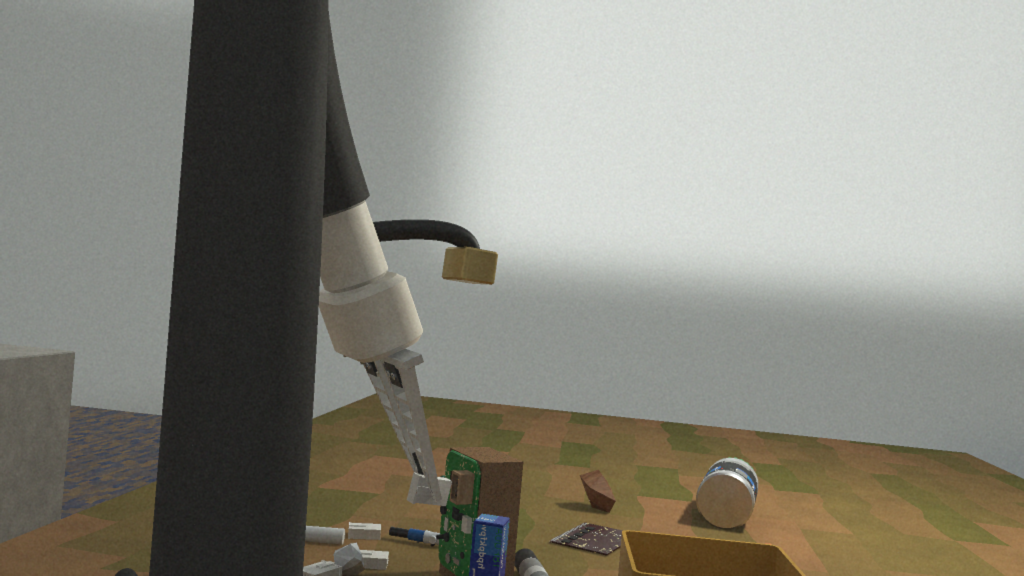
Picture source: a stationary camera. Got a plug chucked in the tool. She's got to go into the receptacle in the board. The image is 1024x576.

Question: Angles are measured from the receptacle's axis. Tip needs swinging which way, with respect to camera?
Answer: Toward the camera.
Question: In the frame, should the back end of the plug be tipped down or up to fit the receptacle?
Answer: down
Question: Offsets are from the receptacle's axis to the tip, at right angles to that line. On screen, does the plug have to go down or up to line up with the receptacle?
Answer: Up
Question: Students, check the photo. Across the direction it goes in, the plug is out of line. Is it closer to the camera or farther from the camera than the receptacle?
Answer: Closer
